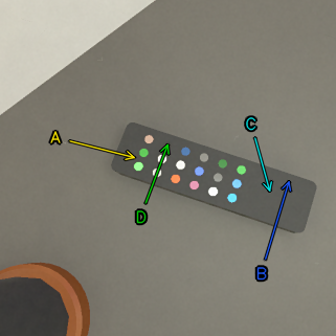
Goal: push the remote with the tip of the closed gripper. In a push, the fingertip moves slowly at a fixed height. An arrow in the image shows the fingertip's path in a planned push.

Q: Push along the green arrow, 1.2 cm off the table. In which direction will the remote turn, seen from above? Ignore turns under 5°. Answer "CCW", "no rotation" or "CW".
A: CW
